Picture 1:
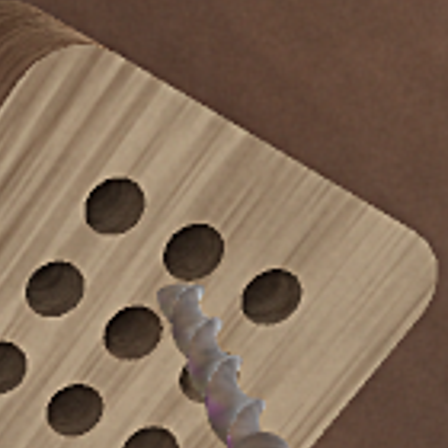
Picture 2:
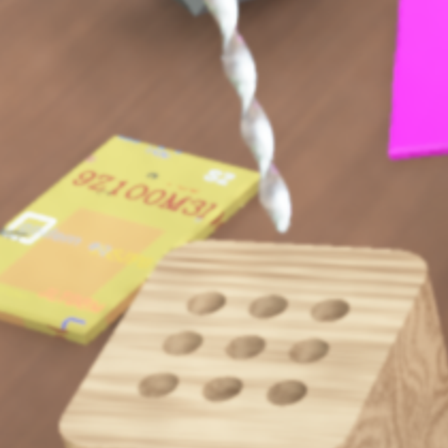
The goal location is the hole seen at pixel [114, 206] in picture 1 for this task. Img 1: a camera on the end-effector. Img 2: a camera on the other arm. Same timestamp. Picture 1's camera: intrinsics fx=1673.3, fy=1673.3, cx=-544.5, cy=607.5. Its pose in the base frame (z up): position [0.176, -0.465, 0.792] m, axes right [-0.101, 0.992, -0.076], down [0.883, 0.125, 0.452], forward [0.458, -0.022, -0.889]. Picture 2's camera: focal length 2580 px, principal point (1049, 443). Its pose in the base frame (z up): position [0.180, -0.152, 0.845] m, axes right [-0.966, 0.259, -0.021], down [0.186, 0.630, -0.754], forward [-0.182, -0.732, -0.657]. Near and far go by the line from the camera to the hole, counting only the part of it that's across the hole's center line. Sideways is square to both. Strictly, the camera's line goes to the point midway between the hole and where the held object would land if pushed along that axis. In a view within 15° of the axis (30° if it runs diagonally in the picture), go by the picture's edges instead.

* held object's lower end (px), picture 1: (180, 293)
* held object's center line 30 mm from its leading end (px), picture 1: (247, 434)
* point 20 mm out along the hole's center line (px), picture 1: (190, 273)
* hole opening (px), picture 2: (330, 310)
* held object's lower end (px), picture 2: (281, 225)
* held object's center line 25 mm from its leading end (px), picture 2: (228, 30)
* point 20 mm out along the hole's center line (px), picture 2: (295, 177)
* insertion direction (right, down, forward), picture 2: [0.02, 0.75, 0.66]
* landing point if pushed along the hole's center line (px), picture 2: (307, 322)
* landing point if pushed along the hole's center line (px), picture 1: (125, 242)

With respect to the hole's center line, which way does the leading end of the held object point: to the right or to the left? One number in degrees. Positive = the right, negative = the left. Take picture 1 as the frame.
9

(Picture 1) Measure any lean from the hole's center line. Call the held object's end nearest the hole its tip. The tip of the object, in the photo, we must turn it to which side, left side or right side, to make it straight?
left

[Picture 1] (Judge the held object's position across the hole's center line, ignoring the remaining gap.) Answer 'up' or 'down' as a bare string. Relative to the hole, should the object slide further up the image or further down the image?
up

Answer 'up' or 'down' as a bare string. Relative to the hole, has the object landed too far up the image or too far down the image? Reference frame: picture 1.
down
